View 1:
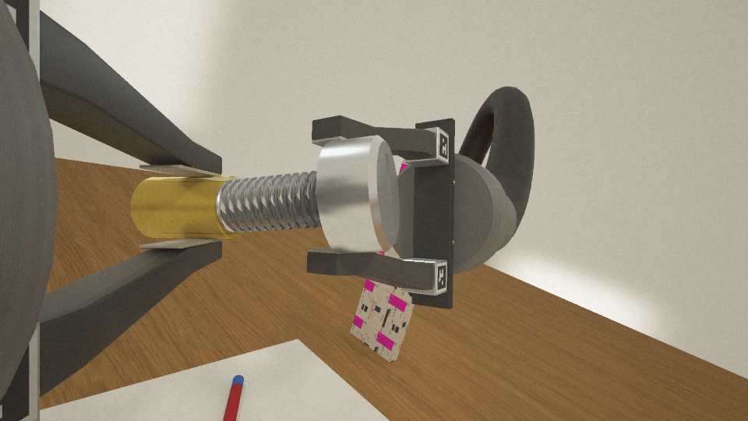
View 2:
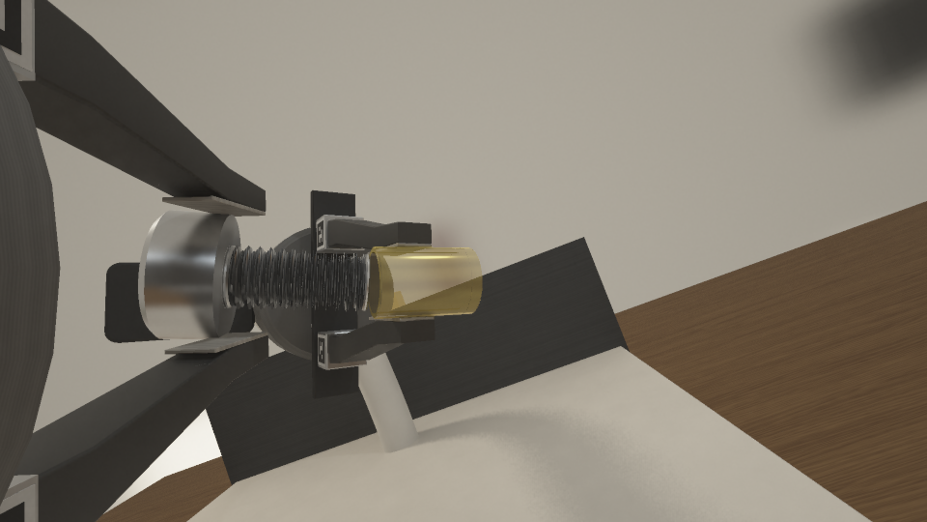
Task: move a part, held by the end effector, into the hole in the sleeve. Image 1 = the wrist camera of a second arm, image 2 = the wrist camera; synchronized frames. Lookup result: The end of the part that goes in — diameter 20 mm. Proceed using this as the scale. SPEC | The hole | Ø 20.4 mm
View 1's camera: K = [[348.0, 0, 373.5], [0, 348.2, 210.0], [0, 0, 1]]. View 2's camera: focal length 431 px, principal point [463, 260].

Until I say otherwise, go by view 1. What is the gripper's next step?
Swing the part's tail end 4° toward the bottom of the picture and 5° further from the camera, pivoting on its tip. Shift the part 3.6 mm further from the camera. Then slide it straight in.
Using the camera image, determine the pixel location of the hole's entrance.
[235, 207]
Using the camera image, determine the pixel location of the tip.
[232, 206]
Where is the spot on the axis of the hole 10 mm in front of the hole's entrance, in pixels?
[259, 207]
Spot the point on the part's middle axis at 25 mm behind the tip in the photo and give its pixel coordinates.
[293, 201]
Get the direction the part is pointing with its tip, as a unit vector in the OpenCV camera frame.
[-0.97, 0.07, 0.25]
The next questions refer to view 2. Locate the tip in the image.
[367, 282]
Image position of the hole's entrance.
[373, 282]
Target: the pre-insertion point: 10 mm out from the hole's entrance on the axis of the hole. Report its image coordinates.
[342, 283]
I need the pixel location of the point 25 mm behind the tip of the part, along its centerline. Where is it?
[288, 279]
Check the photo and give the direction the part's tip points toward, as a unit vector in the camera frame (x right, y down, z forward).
[0.95, 0.06, 0.30]
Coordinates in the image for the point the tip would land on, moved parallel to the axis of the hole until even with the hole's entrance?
[371, 282]
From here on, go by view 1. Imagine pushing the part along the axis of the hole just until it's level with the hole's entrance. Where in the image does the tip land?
[229, 206]
